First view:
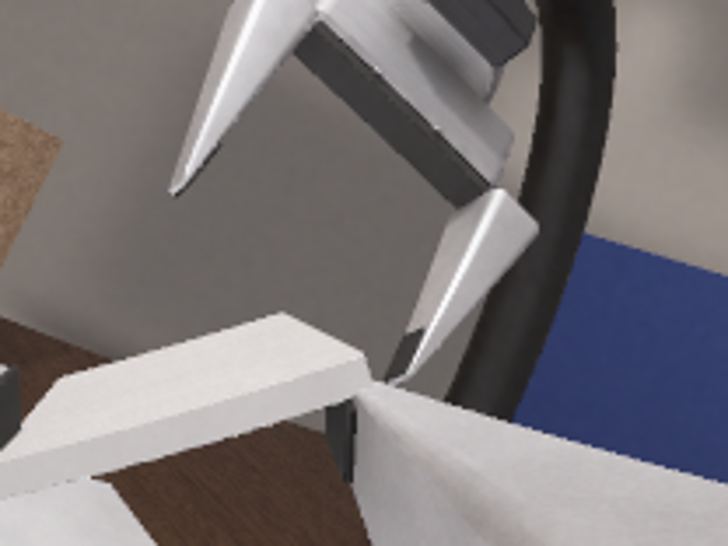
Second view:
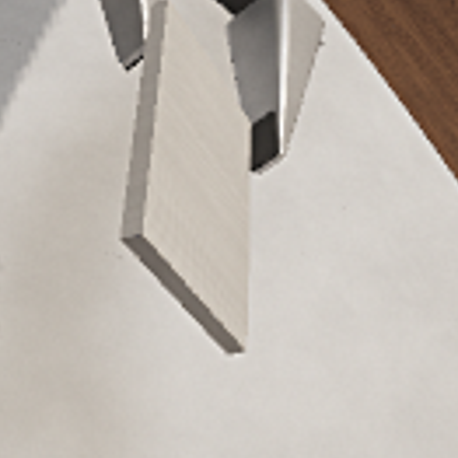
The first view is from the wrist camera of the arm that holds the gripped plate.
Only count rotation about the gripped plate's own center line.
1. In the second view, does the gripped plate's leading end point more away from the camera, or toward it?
toward
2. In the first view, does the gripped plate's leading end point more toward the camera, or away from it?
away
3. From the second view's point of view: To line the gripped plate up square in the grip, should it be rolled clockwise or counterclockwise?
counterclockwise
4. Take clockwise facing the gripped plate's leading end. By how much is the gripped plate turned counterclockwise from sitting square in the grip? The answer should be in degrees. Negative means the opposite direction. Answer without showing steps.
-17
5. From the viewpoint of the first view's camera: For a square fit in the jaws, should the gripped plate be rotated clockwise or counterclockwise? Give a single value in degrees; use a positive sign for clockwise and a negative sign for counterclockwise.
17
